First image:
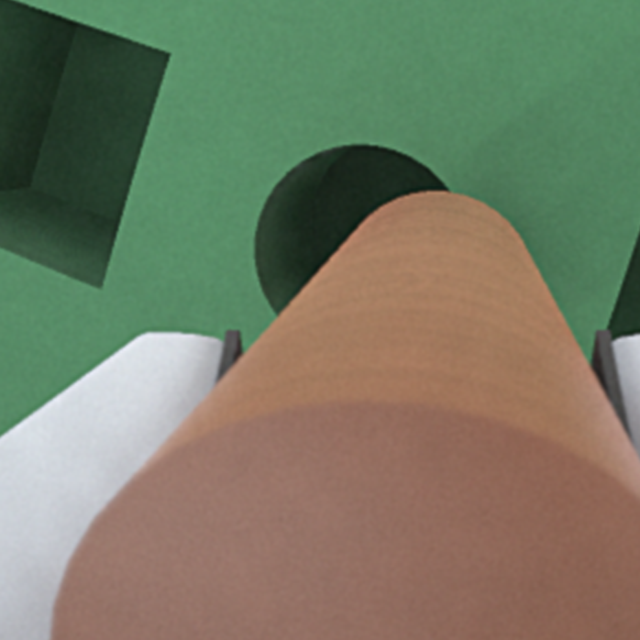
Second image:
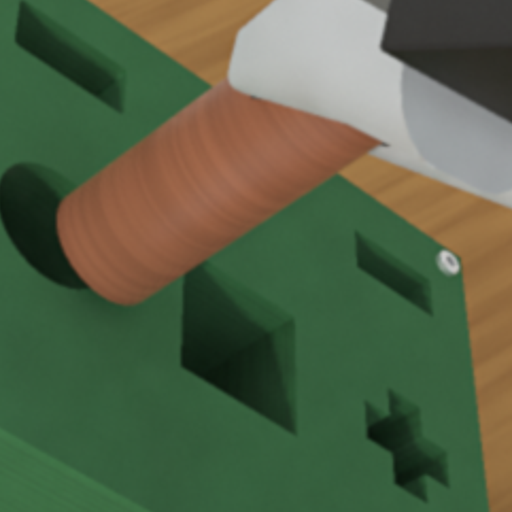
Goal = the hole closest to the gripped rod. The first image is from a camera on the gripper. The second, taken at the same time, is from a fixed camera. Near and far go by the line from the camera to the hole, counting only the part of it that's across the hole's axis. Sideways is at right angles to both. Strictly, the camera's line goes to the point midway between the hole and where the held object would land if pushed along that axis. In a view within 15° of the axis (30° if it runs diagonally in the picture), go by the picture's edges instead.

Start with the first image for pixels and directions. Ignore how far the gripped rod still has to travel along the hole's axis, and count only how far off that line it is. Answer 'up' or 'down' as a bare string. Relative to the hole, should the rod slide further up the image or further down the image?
up
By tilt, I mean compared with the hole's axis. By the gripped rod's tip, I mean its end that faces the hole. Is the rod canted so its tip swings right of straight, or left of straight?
Left
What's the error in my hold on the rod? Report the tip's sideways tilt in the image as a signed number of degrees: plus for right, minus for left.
-2°
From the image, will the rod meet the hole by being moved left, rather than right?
Yes
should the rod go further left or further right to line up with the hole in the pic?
further left
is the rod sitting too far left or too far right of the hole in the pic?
too far right
